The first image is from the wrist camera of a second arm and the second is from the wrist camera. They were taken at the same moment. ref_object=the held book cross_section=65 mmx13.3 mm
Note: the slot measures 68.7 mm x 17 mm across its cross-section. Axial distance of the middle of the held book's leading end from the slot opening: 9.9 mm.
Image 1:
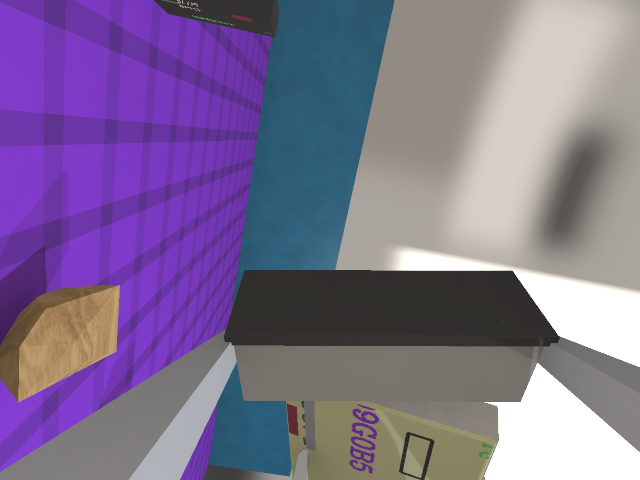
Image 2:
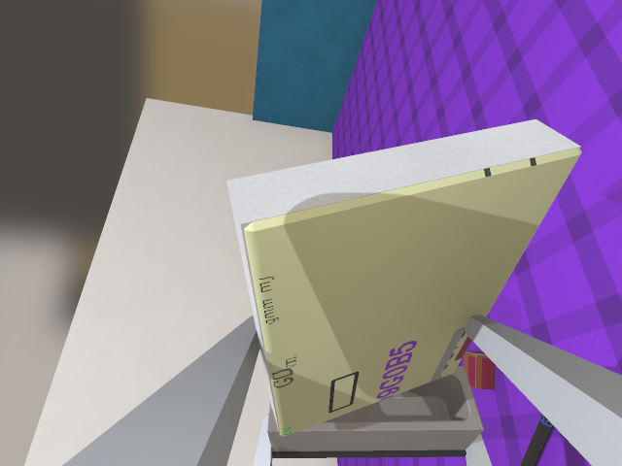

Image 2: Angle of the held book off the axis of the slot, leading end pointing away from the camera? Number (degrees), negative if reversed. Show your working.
If it were straight, the held book would be seen about 25° from end-on
It's seen about 25° from end-on
Its back end leans 25 - 25 = 0°
So: 0

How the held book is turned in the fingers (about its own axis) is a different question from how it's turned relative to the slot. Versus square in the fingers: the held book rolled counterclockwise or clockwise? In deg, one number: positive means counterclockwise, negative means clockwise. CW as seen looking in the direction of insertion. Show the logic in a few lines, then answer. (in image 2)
Across its leading end, its midline runs from [276, 418] to [444, 357]
Square in the fingers, that would run from [273, 386] to [456, 385]
So it's rolled about 19° counterclockwise
So: 19

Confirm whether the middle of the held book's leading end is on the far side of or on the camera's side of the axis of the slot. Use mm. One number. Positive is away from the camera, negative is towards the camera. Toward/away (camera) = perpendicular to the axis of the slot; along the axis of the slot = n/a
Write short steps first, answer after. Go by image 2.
Image 2: leading end at [365, 386], slot at [371, 396]
Image 1: leading end at [385, 390], slot at [376, 367]
Let g be the gap along the axis, d the offset away from image 2's camera, and s the offset to the right in image 2
s ≈ -3.1 mm
In image 2 it looks 2.4 mm out along the axis: 0.4 g + 0.91 d + 0.02 s = 2.4
In image 1 it looks 6.3 mm out along the axis: 0.65 g - 0.65 d + 0.39 s = 6.3
Solving: g = 9.9 mm, d = -1.6 mm
So: -1.6

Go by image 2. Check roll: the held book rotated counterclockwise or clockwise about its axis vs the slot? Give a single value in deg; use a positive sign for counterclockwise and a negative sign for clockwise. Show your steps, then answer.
Across its leading end, its midline runs from [276, 418] to [444, 357]
Matched to the slot, that would run from [273, 386] to [456, 385]
So it's rolled about 19° counterclockwise
So: 19
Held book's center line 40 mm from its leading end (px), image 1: [376, 461]
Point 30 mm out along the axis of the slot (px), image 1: [370, 427]
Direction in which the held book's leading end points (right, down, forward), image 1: [-0.01, -0.85, -0.53]
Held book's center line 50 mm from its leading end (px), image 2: [384, 300]
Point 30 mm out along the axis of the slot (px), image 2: [382, 356]
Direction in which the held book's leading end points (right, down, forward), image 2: [0.00, 0.71, 0.70]
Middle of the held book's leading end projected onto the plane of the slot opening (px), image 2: [362, 397]
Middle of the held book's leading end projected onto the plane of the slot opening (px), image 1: [388, 369]

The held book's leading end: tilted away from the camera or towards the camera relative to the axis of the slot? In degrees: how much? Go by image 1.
0°
